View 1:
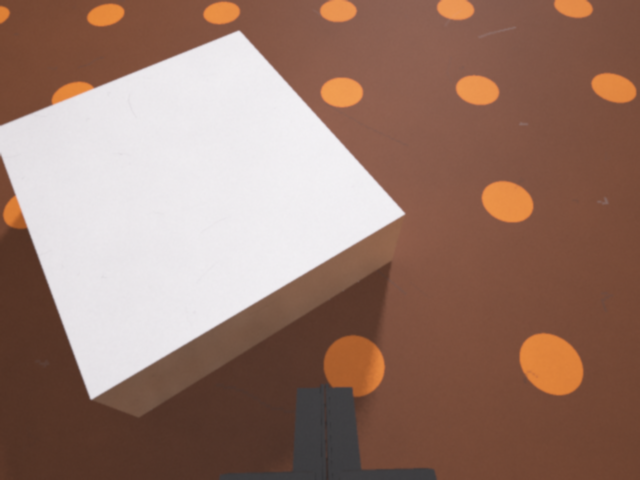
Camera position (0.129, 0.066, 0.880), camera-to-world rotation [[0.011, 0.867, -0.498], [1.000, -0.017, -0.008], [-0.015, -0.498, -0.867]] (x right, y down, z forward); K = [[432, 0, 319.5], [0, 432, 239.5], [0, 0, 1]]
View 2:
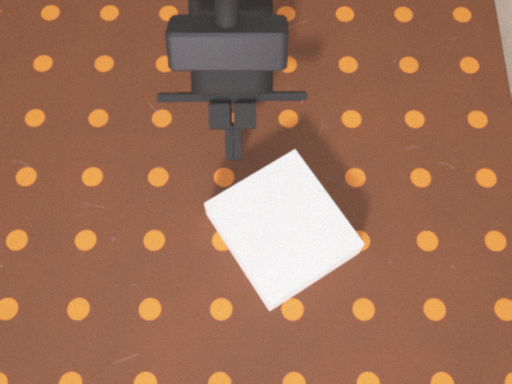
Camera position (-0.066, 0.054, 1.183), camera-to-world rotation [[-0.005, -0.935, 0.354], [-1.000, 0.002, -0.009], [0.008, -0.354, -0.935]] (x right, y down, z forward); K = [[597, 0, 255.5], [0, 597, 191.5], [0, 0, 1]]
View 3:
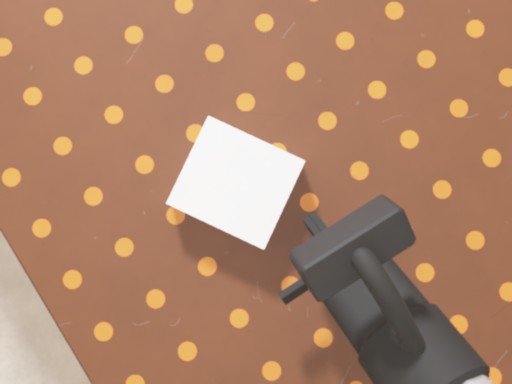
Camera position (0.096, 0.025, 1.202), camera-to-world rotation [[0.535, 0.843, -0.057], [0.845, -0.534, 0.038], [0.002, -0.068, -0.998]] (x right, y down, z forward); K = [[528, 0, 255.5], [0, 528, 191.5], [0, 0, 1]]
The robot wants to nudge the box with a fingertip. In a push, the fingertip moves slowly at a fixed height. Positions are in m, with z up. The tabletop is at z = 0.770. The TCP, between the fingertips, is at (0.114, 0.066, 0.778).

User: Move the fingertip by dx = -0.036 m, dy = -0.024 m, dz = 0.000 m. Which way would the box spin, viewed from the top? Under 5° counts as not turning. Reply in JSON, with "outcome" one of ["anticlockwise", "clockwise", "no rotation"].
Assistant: {"outcome": "no rotation"}
